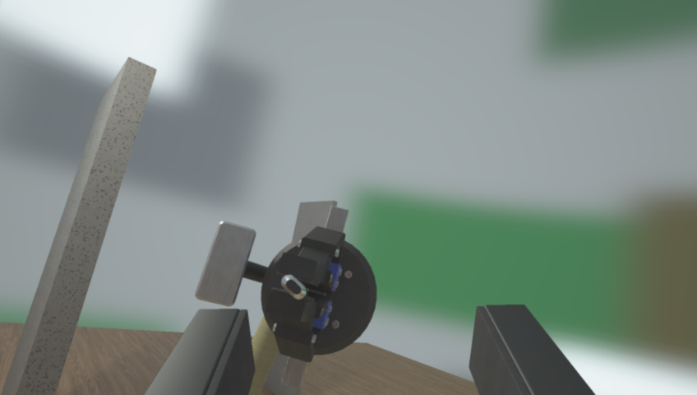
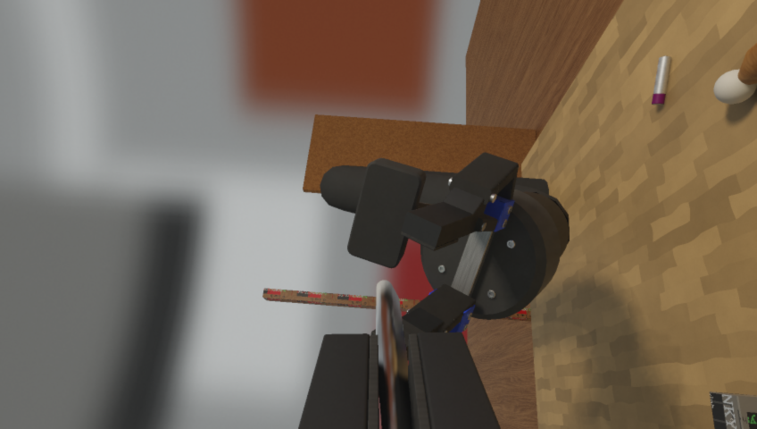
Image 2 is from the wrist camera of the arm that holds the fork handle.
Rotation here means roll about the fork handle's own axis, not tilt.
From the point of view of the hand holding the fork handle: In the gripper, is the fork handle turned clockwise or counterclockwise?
Counterclockwise
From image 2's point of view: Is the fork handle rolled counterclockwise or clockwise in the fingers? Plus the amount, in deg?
27° counterclockwise
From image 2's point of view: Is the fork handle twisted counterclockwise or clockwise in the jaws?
Counterclockwise
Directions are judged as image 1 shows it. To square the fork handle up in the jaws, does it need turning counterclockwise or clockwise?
Counterclockwise
